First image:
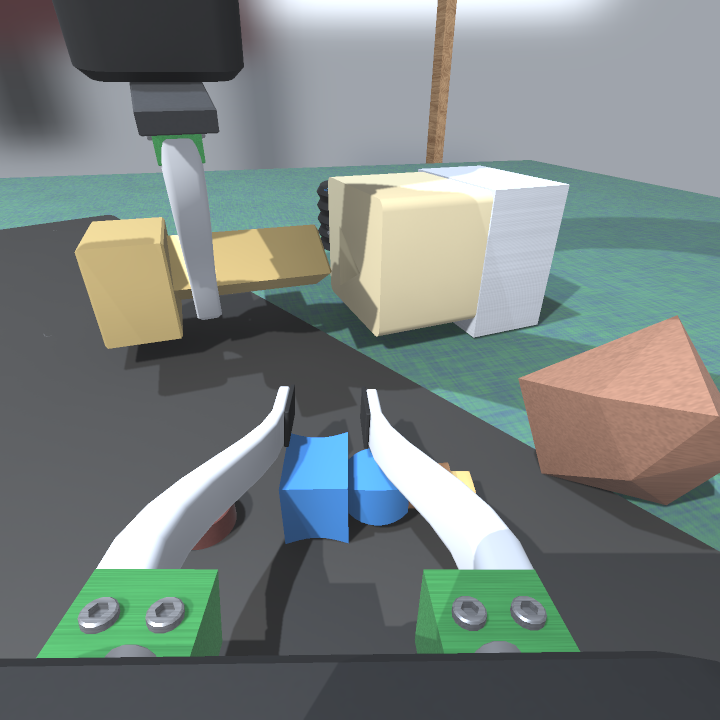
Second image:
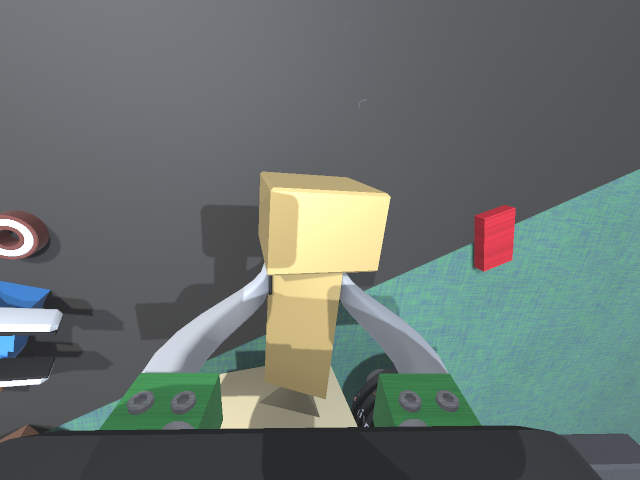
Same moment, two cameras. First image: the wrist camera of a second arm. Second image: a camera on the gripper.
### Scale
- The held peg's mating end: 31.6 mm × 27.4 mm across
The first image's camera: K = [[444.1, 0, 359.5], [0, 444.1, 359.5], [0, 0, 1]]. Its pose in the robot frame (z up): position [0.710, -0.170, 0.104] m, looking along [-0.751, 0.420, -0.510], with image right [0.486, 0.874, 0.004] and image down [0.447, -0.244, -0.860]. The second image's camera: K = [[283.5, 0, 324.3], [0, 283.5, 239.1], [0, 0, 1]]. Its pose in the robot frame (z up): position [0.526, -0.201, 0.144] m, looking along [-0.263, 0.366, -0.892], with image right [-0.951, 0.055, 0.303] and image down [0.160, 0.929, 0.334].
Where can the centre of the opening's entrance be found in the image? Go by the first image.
(346, 261)
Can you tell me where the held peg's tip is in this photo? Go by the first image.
(322, 260)
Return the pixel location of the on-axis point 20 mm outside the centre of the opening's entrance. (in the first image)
(308, 266)
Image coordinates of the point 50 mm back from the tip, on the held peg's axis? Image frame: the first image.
(219, 271)
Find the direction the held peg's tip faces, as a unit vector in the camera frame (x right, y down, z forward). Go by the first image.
[0.94, -0.16, 0.30]
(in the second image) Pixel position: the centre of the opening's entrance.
(294, 394)
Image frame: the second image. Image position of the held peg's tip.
(300, 378)
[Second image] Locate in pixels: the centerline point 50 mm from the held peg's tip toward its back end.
(307, 293)
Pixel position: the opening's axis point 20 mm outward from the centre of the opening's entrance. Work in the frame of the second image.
(295, 364)
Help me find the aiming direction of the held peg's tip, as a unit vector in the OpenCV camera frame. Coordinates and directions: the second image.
[-0.10, 0.94, 0.32]
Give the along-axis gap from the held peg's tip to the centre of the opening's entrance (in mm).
11.8 mm
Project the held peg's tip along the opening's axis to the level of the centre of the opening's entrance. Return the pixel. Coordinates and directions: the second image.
(299, 395)
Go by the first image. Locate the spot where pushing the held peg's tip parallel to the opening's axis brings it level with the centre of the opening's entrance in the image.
(344, 257)
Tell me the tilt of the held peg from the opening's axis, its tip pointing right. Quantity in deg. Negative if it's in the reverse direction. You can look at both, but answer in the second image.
-2.4
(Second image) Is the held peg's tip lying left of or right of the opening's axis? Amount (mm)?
right, 2.6 mm
